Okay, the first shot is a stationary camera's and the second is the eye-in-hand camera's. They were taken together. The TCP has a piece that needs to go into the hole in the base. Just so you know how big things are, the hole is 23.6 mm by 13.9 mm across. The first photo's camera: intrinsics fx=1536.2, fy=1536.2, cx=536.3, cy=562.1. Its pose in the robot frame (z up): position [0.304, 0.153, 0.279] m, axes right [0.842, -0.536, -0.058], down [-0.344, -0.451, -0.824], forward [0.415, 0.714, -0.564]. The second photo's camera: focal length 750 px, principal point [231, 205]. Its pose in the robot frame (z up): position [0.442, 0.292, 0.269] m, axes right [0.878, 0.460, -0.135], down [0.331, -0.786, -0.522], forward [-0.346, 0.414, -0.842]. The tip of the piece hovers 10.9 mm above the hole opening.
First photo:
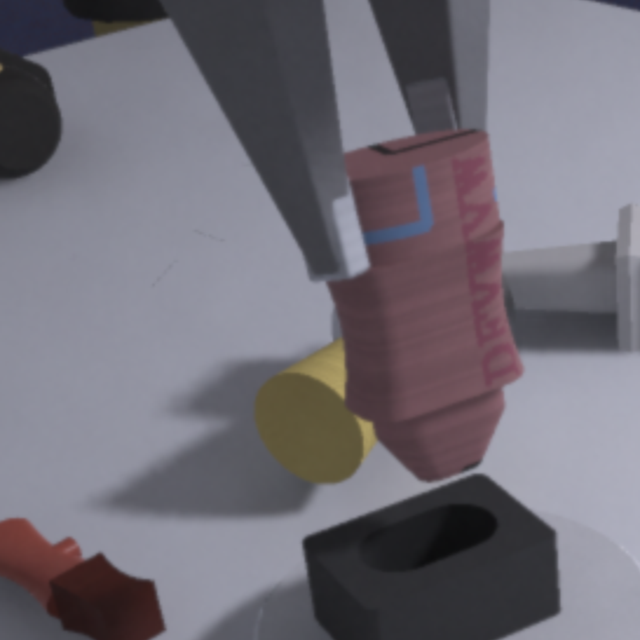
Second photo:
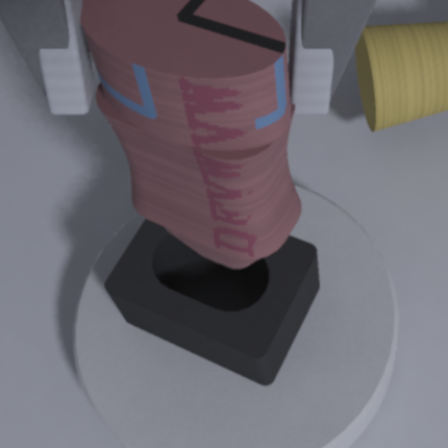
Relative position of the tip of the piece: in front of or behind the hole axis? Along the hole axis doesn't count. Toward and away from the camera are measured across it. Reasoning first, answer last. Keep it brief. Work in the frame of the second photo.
The second photo: tip at [224, 249], hole at [209, 267]
The first photo: tip at [448, 468], hole at [428, 536]
Let g be the gap along the axis, d the offset away from the second photo's camera, and s the offset to the right in the second photo
s ≈ 3.6 mm
In the second photo it looks 2.2 mm out along the axis: 0.48 g + 0.88 d - 0.02 s = 2.2
In the first photo it looks 10.4 mm out along the axis: 0.84 g + 0.19 d + 0.51 s = 10.4
Solving: g = 11.0 mm, d = -3.4 mm
Final answer: In front
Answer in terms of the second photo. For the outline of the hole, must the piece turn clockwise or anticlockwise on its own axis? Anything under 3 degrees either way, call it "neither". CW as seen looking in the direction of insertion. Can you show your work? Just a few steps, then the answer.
Across its tip, its midline runs from [198, 237] to [251, 261]
Matched to the hole, that would run from [198, 238] to [252, 260]
So it's rolled about 2° clockwise
Final answer: neither
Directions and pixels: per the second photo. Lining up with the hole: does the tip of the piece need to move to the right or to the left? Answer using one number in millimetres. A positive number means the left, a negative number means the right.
+3.6
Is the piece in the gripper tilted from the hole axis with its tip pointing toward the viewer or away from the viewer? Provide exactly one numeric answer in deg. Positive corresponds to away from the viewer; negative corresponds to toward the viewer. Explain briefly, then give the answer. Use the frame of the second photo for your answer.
Tip at [224, 249]
30 mm back along its center line: [200, 133]
If it were straight, that would be at [194, 148]
The difference has a component of 12.8 px away from the viewer
At about 5.59 px/mm, that's 12.8 / 5.59 = 2.3 mm
Its top leans asin(2.3 / 30) = 4° that way, so its tip points toward the viewer
Final answer: -4
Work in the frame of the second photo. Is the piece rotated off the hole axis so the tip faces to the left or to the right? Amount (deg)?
3 degrees left
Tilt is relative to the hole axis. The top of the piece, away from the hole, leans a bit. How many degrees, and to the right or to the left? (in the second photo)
3° to the right
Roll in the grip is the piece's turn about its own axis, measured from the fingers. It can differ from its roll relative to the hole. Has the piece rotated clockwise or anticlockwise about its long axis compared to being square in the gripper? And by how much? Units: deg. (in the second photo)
31 degrees clockwise
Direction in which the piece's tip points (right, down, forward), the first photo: [0.12, 0.85, 0.50]
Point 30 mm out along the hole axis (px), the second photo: [179, 180]
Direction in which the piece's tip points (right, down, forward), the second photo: [0.11, 0.60, 0.80]
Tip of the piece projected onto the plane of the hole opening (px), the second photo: [233, 276]
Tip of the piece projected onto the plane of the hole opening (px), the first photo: [454, 526]
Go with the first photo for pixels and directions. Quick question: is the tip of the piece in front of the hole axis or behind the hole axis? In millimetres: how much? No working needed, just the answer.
2.3 mm behind
